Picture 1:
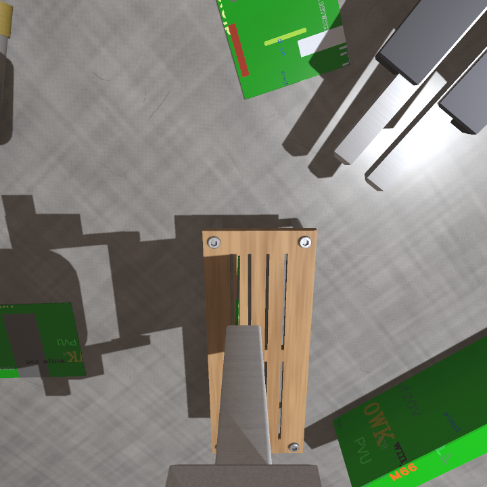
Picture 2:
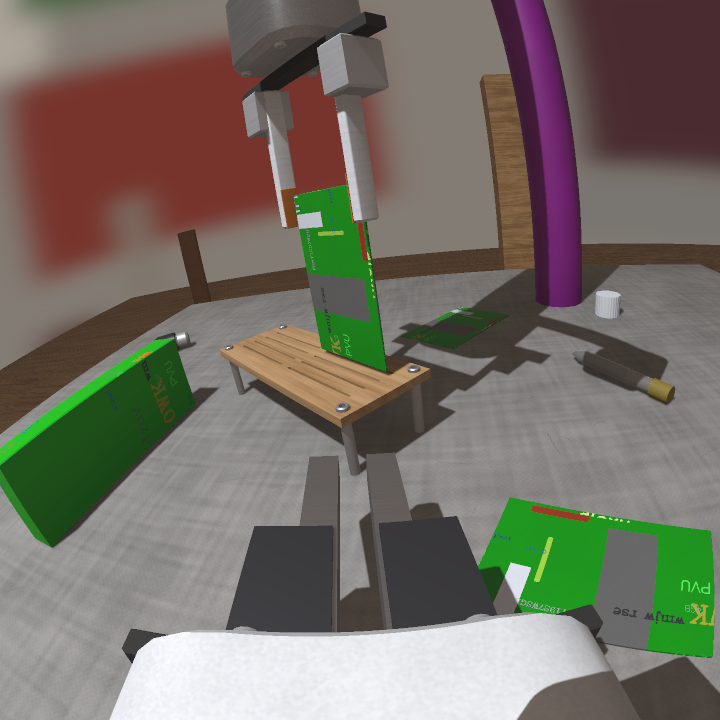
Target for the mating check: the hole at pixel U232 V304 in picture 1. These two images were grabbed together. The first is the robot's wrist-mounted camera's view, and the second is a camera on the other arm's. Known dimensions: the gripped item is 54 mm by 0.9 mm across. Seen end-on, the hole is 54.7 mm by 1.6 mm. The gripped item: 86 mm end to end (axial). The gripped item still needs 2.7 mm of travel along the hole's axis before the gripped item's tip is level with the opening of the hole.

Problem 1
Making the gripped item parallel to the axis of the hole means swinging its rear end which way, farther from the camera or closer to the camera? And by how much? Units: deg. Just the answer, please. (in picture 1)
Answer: 0°
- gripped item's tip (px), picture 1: [239, 306]
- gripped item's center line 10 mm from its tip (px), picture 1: [238, 316]
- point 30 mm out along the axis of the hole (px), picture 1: [230, 338]
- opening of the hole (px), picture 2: [356, 360]
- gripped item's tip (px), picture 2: [351, 359]
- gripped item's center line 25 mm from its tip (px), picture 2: [343, 313]
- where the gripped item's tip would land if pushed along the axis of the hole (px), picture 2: [352, 363]
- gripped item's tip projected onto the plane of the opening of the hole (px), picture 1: [239, 303]
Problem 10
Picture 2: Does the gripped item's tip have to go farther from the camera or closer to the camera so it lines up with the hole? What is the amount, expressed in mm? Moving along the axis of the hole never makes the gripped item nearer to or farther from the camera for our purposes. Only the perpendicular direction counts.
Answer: 2.5 mm farther
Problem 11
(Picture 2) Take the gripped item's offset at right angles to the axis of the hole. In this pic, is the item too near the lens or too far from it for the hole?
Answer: Too near
